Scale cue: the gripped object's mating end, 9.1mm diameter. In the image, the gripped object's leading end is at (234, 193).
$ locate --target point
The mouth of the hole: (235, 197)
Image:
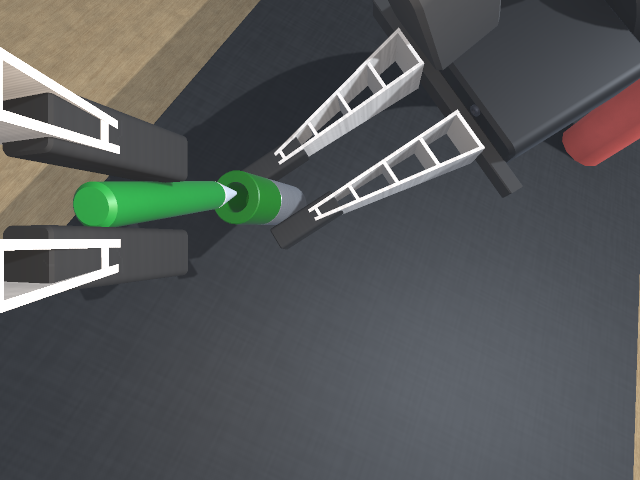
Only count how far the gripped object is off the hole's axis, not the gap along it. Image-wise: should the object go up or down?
Down
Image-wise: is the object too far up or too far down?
Too far up
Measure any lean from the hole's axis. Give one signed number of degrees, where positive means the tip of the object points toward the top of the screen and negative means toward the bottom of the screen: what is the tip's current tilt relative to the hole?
5
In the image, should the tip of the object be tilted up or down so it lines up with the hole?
down
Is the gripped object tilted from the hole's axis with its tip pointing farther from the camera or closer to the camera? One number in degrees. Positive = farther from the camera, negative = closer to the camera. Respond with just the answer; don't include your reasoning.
10
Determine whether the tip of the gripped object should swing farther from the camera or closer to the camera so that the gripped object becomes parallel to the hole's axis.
Closer
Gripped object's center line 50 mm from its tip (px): (163, 199)
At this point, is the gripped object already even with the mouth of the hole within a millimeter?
Yes
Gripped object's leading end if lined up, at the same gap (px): (234, 197)
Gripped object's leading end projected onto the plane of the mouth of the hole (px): (234, 193)
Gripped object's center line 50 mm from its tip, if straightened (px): (133, 175)
